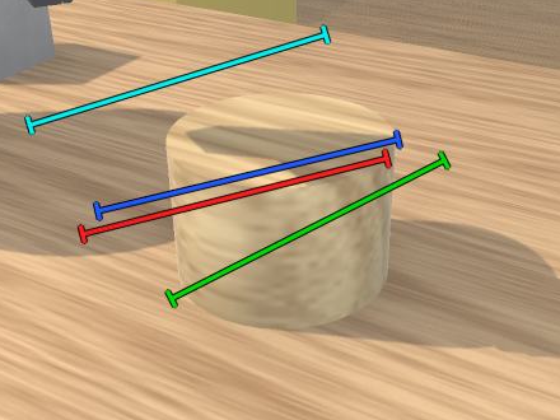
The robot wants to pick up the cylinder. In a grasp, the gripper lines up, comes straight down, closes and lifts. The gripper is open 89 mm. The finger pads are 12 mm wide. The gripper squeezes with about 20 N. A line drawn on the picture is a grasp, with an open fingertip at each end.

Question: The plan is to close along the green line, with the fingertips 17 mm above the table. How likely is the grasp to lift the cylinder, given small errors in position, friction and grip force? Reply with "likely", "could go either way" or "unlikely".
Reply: likely
